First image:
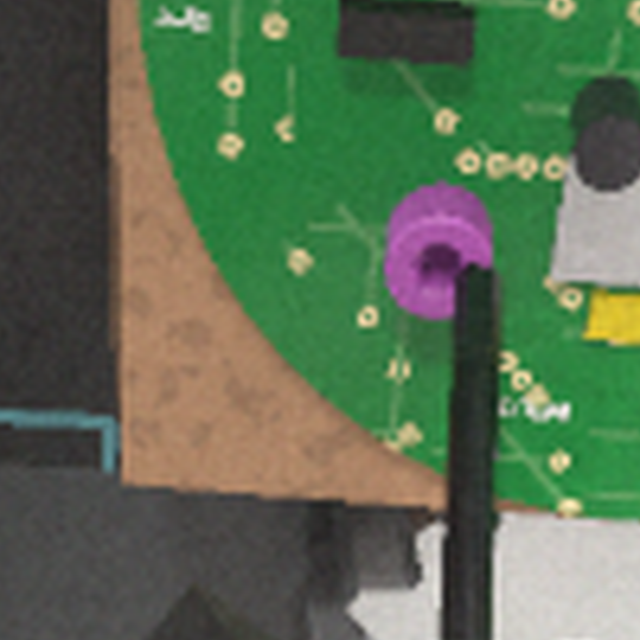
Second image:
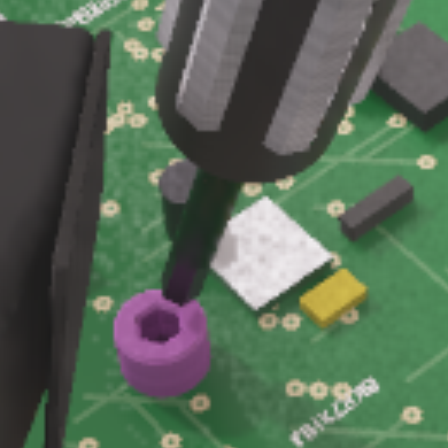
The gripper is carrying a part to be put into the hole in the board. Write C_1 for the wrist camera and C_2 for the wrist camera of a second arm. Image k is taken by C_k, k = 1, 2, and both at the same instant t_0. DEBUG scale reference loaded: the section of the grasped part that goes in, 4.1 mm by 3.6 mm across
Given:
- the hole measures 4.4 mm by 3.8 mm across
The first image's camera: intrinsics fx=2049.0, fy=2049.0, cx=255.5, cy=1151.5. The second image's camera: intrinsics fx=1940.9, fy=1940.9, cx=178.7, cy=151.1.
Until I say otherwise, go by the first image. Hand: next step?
Swing the part's back end 20° to the near side, pivoting on its tip. Shift the part 3.4 mm left. Then guide it straight in.

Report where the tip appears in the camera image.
(479, 277)

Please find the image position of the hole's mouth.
(438, 270)

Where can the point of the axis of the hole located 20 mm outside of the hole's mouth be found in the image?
(436, 400)

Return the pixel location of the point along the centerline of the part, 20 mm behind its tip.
(471, 478)

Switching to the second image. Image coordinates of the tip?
(179, 288)

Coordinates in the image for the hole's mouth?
(159, 323)

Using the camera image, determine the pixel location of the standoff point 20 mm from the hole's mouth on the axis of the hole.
(136, 191)

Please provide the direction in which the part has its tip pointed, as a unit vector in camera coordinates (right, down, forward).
[-0.13, 0.42, 0.90]

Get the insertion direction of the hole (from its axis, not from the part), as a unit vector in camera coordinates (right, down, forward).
[0.09, 0.65, 0.75]

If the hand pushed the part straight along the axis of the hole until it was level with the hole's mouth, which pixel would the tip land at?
(181, 300)

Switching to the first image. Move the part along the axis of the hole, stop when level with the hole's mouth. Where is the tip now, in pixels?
(479, 265)

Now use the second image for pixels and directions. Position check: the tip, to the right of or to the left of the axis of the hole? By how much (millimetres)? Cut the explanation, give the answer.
Right, 2.5 mm

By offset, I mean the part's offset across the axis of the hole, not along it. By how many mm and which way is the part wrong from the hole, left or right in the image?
2.5 mm right
